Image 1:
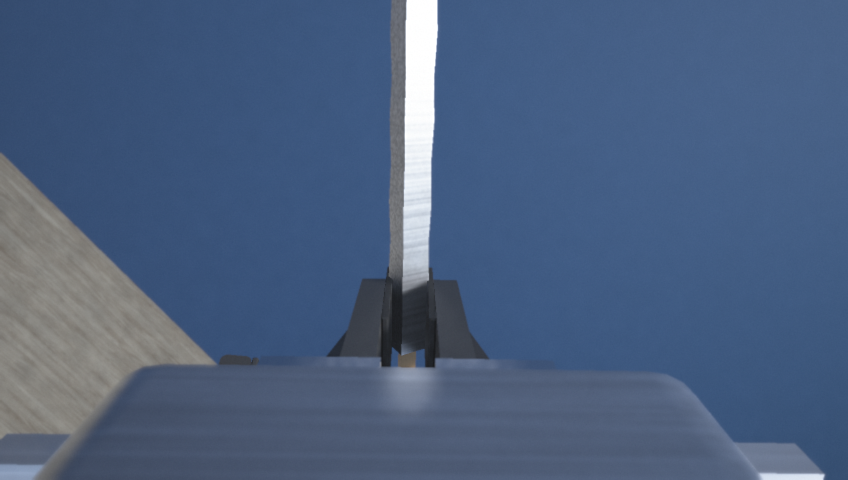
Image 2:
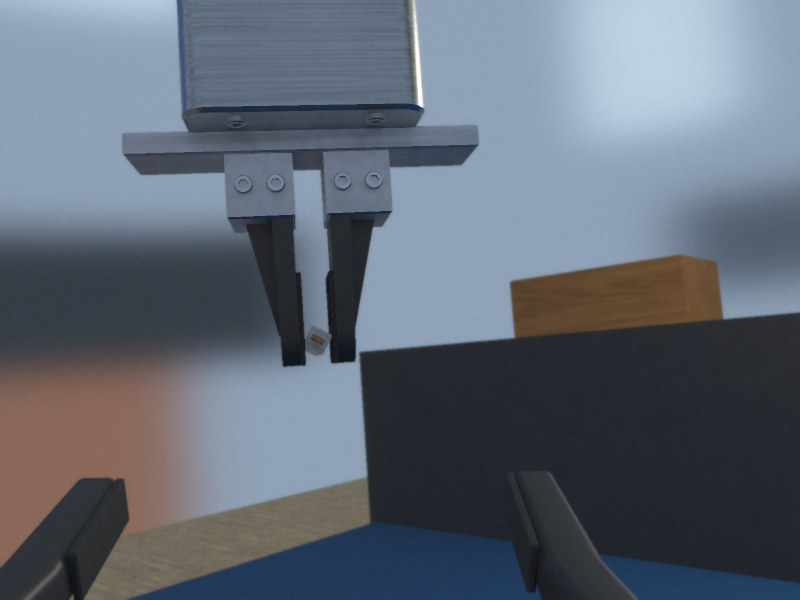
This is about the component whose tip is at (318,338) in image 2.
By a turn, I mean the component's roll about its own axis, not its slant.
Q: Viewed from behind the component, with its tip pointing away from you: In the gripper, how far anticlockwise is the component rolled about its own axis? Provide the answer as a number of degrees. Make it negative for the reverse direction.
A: 31

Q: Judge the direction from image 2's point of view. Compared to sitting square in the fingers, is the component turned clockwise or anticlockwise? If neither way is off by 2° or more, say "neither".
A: clockwise

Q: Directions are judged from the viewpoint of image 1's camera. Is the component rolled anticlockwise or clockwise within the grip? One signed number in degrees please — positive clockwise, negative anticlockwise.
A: -31
